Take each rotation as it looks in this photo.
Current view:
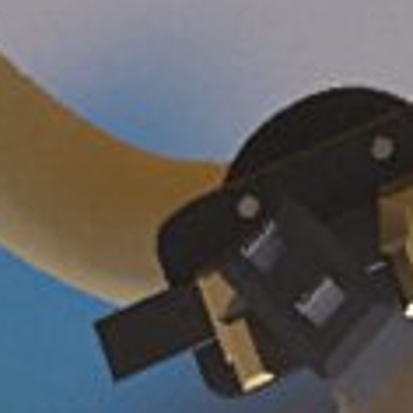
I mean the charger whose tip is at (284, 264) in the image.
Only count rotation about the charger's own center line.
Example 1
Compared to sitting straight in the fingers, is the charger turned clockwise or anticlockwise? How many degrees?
25° anticlockwise
